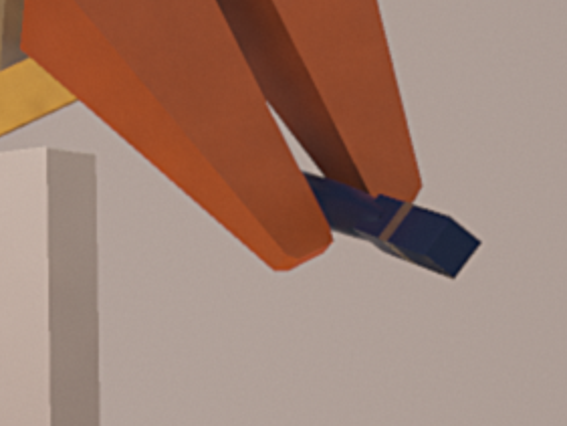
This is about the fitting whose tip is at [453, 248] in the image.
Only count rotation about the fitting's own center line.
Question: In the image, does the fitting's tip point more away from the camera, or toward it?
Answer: toward
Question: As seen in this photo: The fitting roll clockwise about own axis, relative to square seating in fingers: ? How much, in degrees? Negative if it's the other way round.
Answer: -30
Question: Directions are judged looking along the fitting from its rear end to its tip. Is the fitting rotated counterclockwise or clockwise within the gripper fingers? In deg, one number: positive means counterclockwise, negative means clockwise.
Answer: -30
